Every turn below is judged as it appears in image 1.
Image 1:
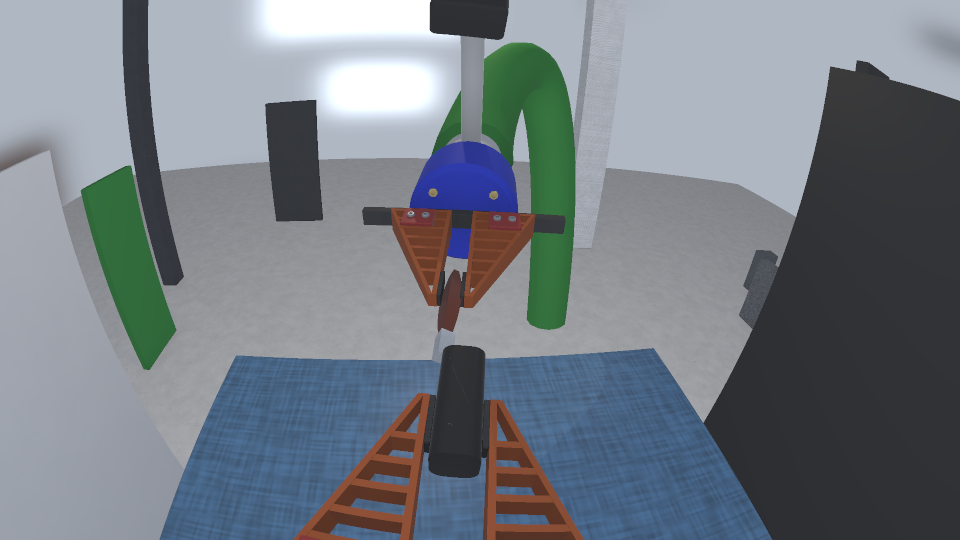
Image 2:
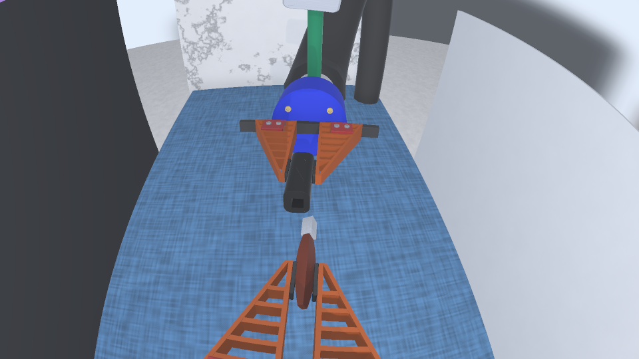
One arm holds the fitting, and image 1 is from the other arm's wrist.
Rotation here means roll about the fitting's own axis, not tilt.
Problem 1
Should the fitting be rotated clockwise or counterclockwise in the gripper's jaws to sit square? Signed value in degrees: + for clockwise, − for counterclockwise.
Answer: -27
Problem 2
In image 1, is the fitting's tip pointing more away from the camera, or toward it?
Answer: toward
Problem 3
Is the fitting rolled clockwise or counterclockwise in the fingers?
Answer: clockwise
